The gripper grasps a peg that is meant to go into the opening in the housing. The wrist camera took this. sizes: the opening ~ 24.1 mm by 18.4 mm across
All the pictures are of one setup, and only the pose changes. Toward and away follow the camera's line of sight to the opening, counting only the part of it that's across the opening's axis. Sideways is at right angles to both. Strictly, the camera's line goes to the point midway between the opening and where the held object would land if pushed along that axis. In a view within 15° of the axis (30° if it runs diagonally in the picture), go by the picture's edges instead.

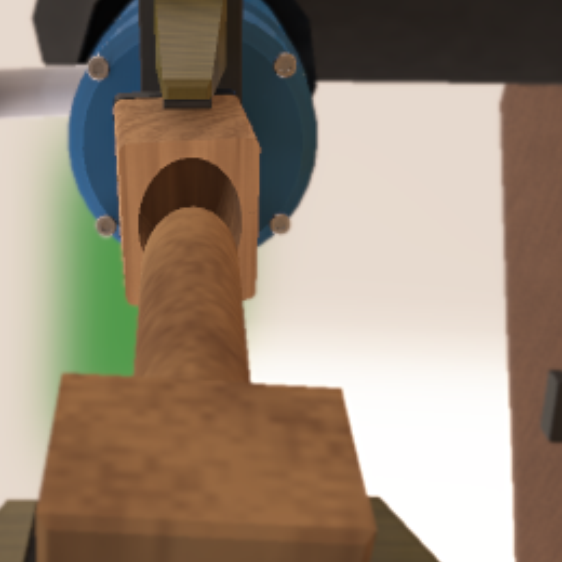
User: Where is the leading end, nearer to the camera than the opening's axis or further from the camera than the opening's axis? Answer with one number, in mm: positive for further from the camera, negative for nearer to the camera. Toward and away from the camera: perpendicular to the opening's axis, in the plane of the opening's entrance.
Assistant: -0.6

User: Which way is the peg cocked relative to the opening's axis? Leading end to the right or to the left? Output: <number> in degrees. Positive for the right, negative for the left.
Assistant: 5

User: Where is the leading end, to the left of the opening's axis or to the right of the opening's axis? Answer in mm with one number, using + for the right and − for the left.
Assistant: -1.7
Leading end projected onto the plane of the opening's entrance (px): (180, 224)

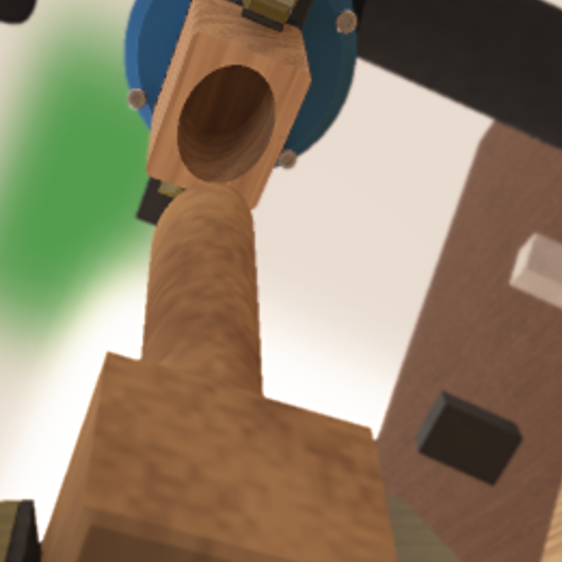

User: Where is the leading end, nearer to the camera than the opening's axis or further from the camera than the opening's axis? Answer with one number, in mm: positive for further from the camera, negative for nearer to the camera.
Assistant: -0.6

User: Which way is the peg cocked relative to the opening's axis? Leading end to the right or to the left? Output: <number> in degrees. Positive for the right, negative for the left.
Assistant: 0

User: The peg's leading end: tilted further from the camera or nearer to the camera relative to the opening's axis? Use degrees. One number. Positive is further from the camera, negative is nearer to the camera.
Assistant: 0

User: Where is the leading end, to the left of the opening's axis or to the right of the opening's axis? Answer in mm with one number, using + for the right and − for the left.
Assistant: -4.1
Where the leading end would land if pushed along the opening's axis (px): (204, 123)

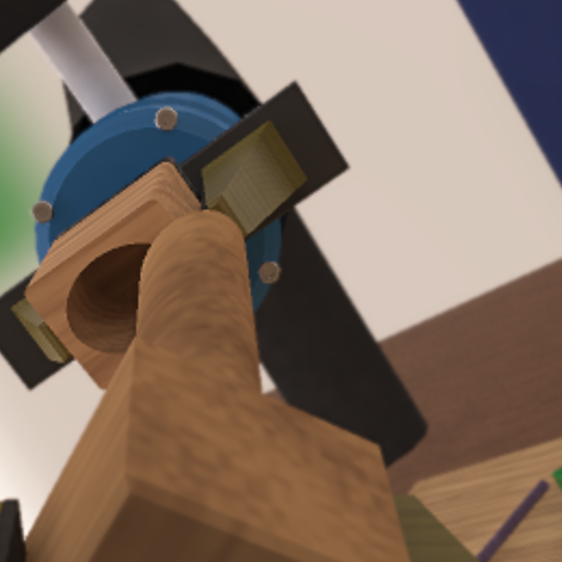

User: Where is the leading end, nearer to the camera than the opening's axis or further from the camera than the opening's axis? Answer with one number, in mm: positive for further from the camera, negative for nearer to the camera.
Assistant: -12.5

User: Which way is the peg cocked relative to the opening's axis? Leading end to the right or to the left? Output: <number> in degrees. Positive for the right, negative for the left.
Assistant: -5

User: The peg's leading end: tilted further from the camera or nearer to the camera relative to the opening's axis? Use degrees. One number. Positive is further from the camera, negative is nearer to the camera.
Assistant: -5

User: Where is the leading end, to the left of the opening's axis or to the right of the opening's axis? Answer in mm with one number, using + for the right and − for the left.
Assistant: 9.1
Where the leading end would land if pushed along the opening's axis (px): (196, 247)

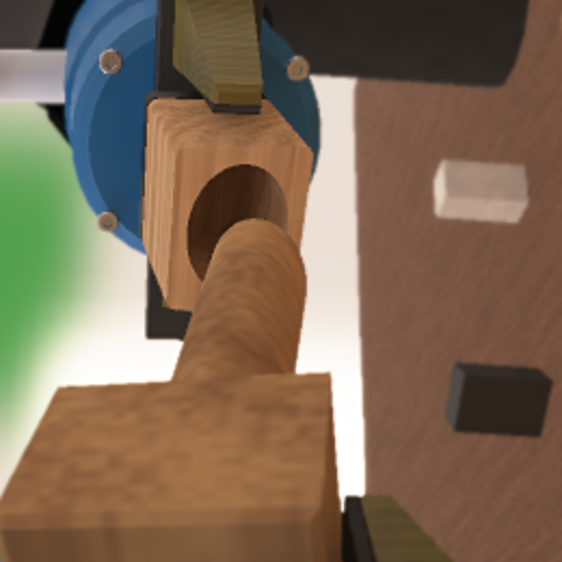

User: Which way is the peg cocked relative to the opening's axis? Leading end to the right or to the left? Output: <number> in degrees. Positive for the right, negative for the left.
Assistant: 16

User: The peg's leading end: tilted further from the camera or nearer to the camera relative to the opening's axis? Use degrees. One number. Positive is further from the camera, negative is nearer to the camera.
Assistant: 12

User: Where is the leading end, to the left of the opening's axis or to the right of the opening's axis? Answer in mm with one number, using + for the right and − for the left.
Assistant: -1.3
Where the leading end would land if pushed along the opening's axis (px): (230, 232)

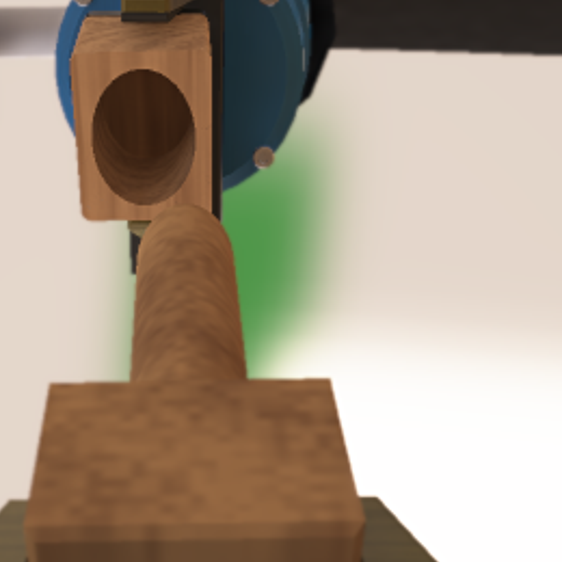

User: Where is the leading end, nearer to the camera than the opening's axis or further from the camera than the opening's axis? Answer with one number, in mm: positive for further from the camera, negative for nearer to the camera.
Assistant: 10.8

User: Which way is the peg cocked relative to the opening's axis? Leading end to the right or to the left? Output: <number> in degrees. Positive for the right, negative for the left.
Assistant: -1

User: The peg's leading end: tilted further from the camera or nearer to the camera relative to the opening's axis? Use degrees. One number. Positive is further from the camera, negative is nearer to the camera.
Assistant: 0

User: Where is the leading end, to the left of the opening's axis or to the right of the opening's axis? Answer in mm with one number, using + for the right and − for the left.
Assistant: 7.9
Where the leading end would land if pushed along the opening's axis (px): (185, 200)

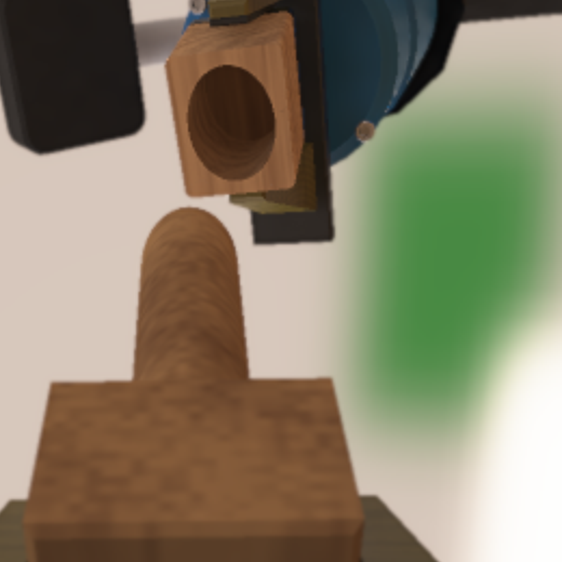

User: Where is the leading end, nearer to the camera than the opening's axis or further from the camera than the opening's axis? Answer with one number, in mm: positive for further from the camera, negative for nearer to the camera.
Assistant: 1.8

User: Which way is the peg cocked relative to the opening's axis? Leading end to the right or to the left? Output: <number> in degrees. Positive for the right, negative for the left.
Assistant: -9

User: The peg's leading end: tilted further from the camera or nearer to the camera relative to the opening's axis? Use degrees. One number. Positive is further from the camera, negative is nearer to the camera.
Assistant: 4

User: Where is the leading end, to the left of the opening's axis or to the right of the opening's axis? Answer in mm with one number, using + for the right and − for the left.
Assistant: 2.2
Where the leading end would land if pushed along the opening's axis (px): (237, 136)
